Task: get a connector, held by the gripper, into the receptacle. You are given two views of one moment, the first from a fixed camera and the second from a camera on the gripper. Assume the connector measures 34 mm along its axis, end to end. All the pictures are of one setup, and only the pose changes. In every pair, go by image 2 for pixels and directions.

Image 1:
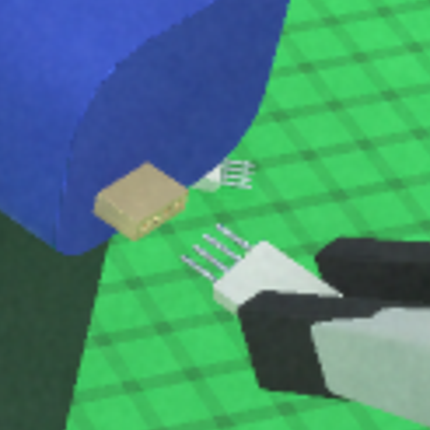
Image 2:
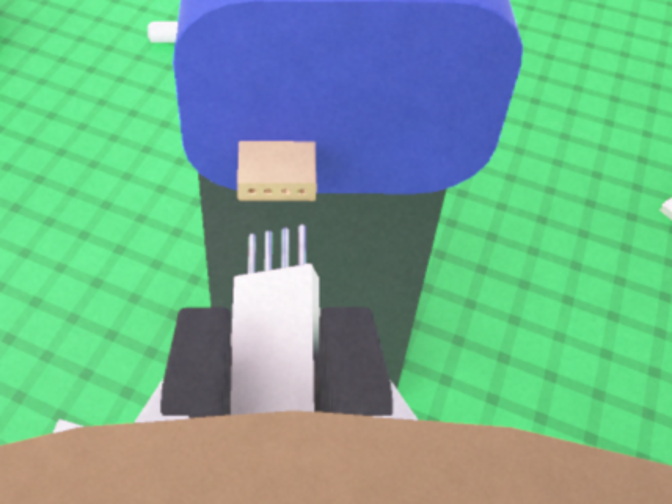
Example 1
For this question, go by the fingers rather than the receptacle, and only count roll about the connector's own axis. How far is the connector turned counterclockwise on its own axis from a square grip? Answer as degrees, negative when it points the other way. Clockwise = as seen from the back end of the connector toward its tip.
+18.9

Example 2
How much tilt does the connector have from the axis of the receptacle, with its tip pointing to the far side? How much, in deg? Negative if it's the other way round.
-1.4

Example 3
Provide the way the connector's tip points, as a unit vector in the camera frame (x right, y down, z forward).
[0.02, -0.74, 0.67]

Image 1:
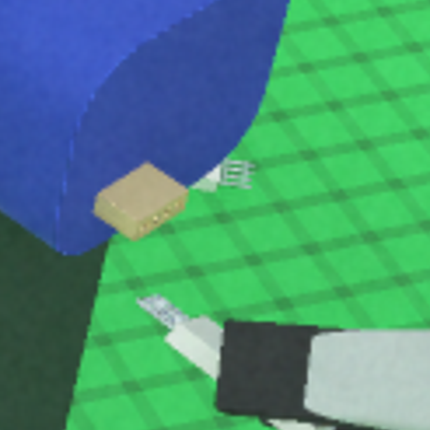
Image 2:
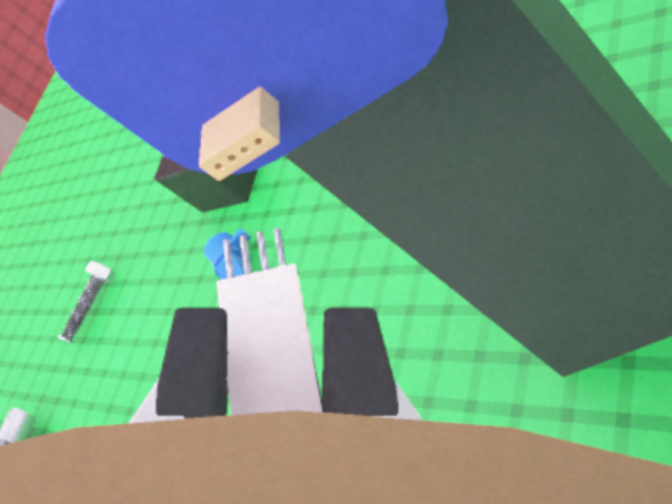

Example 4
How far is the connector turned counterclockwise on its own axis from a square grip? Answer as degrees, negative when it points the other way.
+10.8

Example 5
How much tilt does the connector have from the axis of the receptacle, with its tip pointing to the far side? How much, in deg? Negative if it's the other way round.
-2.8

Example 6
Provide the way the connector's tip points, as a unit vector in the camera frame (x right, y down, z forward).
[-0.13, -0.71, 0.69]

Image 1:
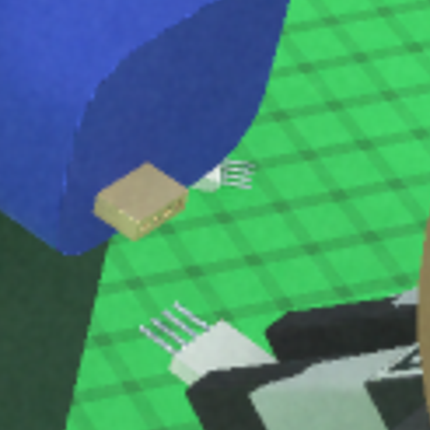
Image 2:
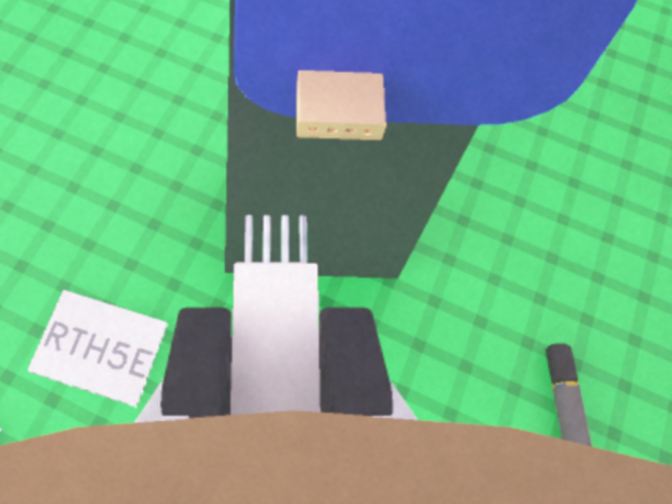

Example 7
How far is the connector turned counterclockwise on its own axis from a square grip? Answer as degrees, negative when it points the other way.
+0.1

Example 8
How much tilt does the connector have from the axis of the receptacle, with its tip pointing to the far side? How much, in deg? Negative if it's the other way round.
-2.7

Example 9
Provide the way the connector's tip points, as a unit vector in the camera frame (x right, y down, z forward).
[0.01, -0.88, 0.48]

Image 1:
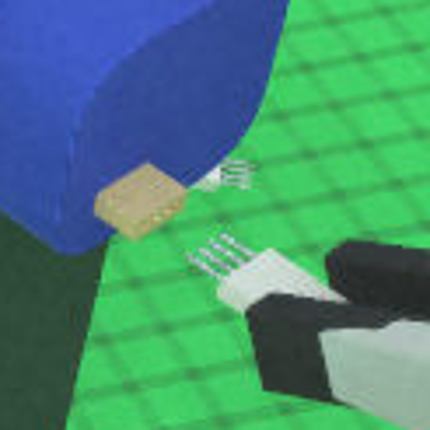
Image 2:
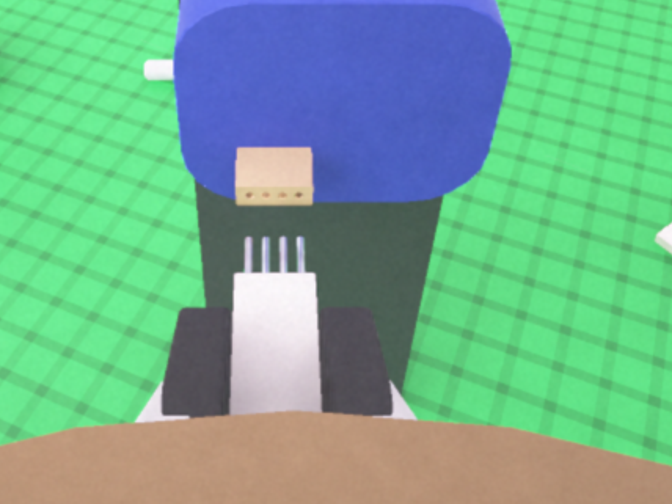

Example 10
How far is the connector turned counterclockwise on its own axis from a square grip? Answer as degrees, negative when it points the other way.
0.0

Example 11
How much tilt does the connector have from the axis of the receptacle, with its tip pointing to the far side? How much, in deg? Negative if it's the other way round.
0.0

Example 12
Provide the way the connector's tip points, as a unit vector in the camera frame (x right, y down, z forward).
[0.00, -0.68, 0.74]

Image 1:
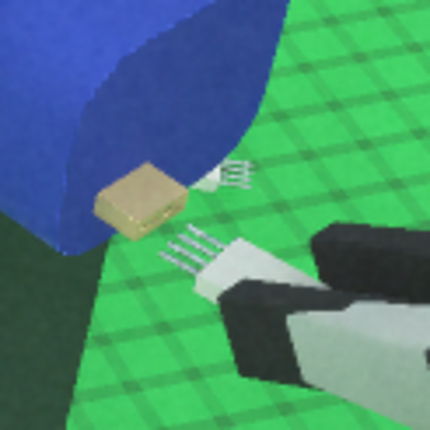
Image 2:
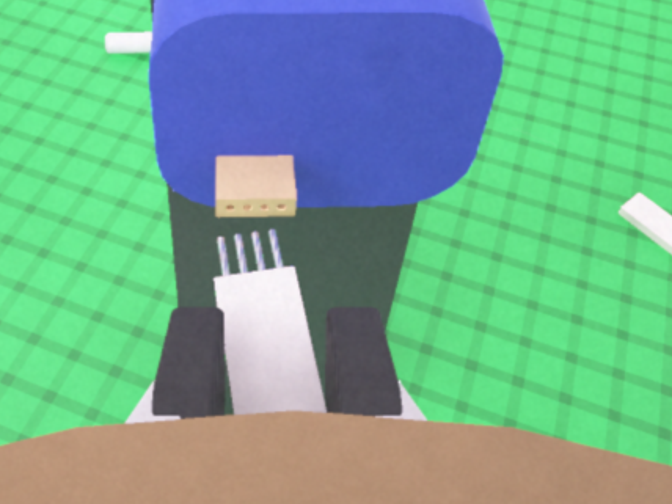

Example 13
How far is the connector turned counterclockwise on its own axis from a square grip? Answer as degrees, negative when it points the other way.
-0.1

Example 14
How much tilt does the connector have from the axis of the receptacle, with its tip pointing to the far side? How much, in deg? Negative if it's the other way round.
-0.7

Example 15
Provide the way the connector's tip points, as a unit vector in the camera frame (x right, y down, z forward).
[-0.17, -0.71, 0.68]

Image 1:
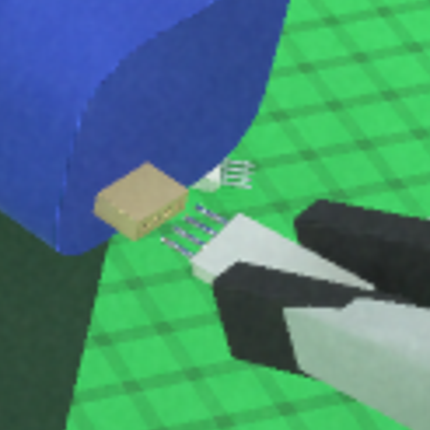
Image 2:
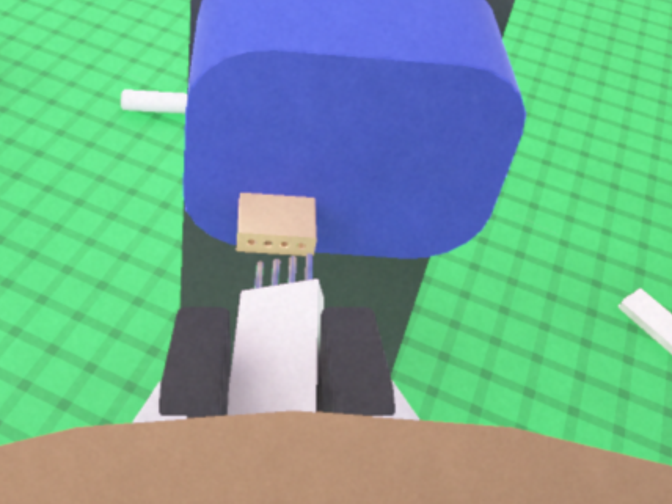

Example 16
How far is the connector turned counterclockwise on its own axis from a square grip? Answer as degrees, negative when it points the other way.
+14.8

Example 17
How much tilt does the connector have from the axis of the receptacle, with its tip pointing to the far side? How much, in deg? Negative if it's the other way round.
+10.6

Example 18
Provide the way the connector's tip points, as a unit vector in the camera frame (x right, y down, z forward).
[0.06, -0.49, 0.87]
